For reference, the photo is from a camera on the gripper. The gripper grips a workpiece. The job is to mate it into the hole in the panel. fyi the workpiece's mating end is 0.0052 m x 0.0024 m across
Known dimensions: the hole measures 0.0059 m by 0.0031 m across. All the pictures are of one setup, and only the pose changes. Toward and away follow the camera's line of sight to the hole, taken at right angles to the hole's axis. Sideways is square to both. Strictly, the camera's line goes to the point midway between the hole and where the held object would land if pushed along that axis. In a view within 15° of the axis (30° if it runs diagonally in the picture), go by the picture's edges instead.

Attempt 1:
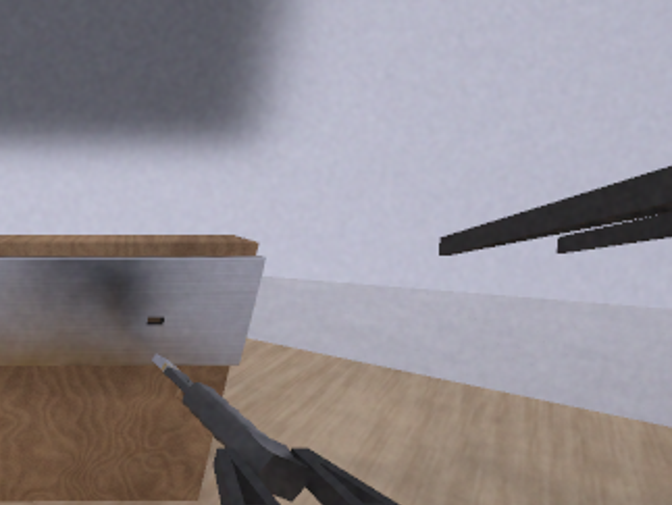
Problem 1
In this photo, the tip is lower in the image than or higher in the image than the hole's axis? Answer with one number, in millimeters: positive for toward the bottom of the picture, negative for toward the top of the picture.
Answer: 9.6

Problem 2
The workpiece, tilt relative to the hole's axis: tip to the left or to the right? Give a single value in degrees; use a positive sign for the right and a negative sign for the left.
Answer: -5
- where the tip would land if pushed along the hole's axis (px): (150, 347)

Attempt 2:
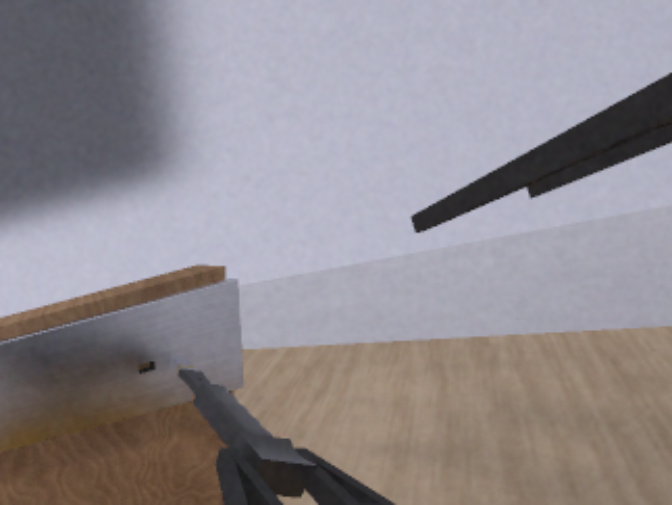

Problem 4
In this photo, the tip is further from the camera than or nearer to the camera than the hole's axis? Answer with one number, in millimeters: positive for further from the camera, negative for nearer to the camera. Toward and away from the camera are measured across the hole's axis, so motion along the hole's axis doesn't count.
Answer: 7.8

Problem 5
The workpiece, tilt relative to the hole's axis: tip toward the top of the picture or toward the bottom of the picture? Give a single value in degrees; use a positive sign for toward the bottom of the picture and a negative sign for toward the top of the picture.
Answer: -10
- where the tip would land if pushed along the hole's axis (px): (176, 358)

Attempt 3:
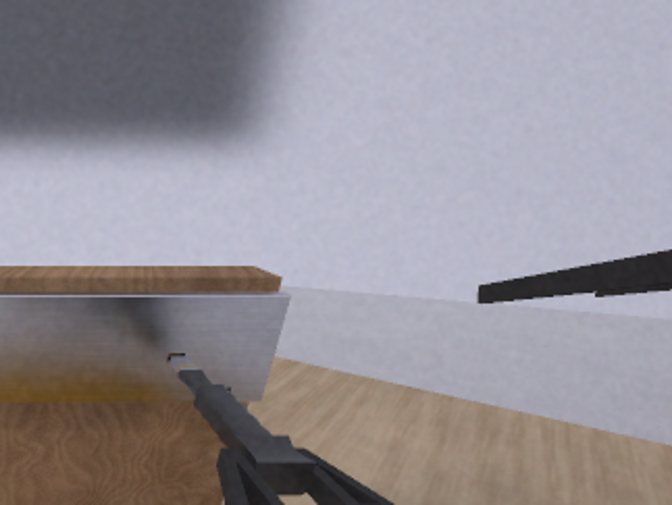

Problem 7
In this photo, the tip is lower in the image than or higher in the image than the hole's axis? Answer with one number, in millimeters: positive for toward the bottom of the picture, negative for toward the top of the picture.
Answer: 0.0

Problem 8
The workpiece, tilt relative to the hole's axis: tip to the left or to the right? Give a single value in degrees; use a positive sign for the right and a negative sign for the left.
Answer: 0
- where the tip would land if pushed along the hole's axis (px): (176, 358)

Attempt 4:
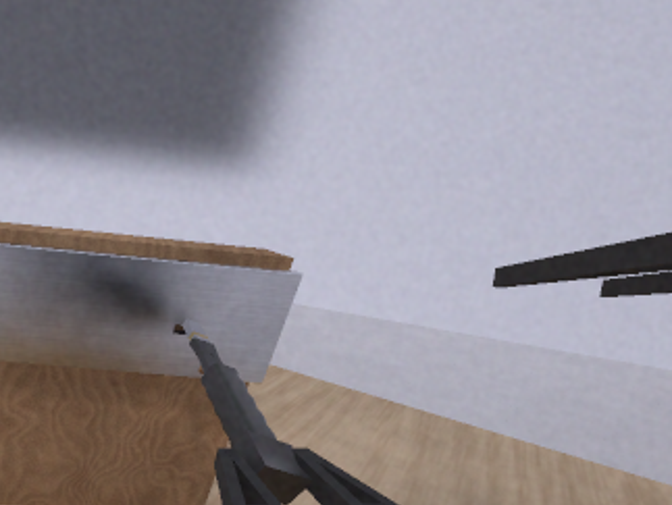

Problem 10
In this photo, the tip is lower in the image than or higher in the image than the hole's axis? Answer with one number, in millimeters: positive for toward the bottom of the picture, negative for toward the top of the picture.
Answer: -3.2

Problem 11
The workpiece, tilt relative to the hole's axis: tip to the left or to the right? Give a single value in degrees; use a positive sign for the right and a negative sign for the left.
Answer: 2
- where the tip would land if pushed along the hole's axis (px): (186, 320)

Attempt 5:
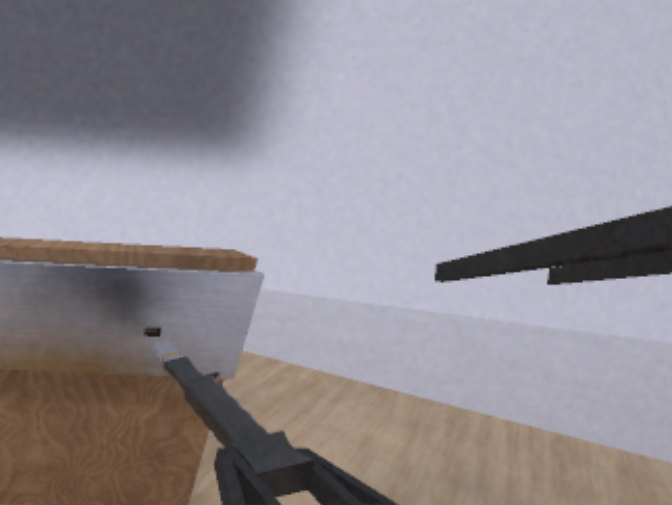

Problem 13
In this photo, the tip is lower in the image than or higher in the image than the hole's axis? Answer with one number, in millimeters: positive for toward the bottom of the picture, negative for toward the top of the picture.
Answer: 1.4

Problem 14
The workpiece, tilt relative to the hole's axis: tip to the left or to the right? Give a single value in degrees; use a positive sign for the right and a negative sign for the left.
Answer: -6
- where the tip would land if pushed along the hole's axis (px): (152, 335)
